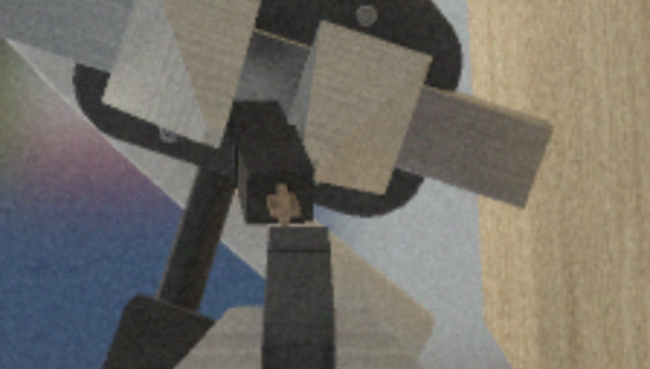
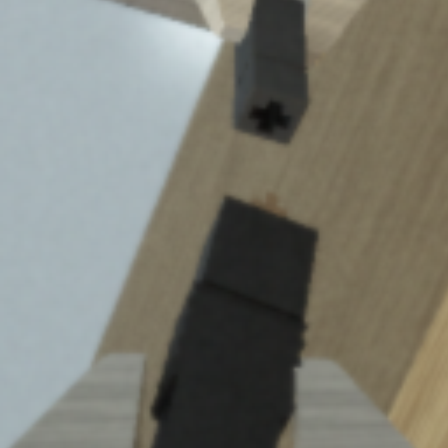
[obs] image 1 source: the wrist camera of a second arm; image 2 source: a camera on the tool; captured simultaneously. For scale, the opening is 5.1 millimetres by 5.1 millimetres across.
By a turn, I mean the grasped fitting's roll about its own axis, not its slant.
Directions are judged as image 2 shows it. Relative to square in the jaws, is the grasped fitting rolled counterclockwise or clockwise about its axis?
clockwise
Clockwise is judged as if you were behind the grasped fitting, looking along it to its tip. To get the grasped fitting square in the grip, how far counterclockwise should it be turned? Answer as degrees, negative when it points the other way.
17
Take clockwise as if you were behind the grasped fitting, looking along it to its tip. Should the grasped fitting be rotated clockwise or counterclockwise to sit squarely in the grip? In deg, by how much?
counterclockwise, 17°
